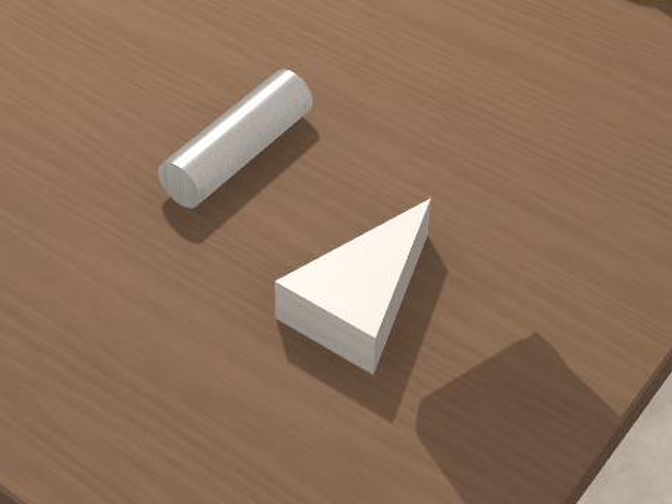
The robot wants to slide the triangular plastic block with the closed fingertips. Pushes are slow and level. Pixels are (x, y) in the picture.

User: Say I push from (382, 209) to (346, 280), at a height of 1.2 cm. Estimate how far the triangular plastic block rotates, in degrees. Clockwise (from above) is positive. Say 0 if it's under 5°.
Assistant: 0
